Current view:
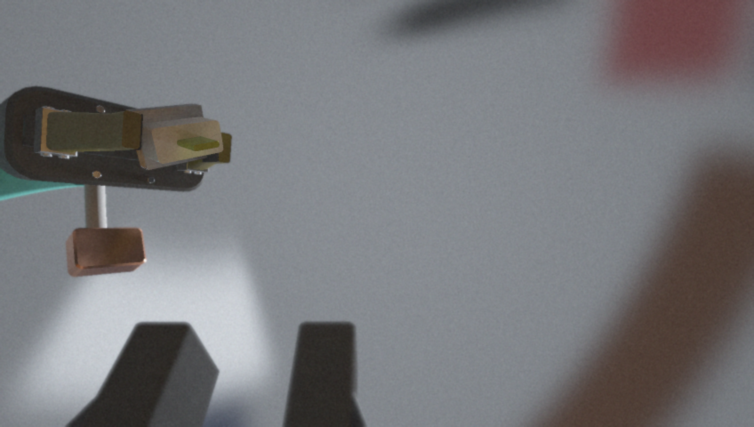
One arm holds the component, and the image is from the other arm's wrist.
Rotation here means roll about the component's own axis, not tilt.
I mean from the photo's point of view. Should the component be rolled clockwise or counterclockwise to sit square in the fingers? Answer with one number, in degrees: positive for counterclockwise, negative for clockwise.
-20

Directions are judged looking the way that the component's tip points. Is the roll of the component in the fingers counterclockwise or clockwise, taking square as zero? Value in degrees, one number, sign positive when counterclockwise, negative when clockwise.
-20
